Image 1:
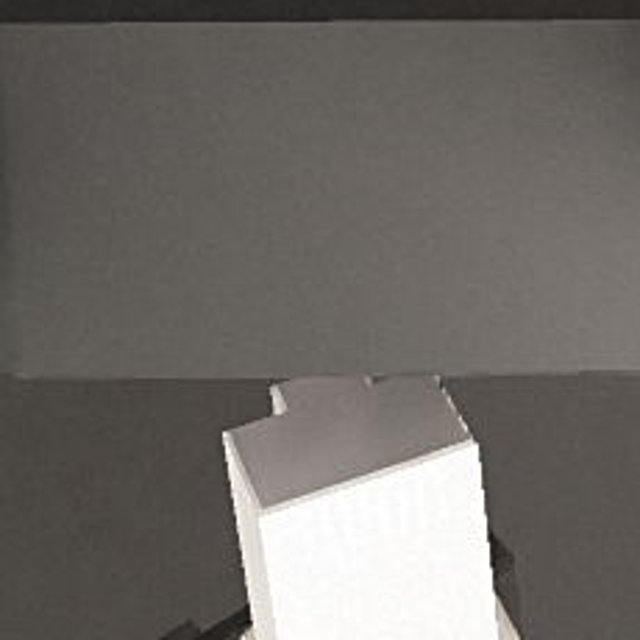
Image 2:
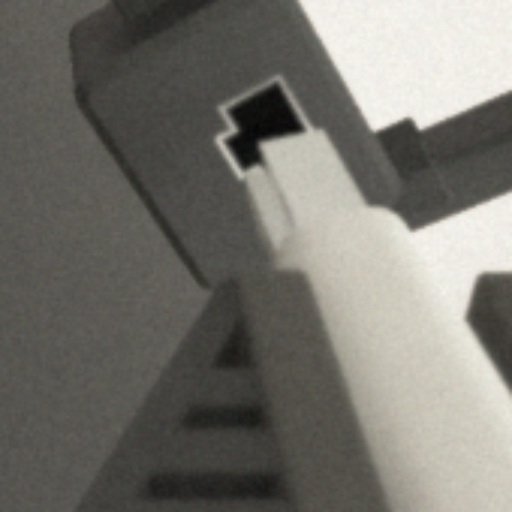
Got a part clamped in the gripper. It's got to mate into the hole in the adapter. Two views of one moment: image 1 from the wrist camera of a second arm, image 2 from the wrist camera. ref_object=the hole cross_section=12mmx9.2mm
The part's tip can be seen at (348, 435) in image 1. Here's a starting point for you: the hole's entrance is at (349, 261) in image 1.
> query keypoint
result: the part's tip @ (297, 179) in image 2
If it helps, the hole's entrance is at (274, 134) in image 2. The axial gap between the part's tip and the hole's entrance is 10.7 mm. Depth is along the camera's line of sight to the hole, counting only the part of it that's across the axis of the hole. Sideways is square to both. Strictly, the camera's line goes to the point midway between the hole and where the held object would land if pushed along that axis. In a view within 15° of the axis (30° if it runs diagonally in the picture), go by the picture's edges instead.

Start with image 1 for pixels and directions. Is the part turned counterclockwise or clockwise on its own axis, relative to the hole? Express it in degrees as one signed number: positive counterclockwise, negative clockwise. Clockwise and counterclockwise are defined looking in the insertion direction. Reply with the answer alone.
-18

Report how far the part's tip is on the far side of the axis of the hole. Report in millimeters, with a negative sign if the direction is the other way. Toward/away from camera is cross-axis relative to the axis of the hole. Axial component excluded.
0.0

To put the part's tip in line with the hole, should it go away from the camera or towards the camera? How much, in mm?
0.0 mm

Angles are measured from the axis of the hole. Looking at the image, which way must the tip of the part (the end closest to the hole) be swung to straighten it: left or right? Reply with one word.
right

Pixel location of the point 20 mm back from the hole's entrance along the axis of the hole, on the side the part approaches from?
(349, 576)

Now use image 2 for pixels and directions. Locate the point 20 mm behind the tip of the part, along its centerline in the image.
(361, 310)

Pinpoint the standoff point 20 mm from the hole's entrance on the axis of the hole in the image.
(321, 227)

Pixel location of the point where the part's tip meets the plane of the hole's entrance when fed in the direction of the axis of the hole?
(274, 133)

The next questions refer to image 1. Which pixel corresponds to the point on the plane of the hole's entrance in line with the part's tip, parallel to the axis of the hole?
(347, 261)
